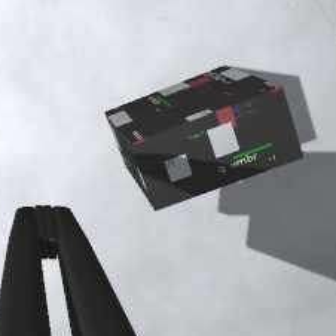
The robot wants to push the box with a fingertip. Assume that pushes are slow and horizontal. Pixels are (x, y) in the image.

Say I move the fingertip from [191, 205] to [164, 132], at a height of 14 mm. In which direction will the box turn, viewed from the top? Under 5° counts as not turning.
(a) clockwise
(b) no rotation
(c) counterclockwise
a
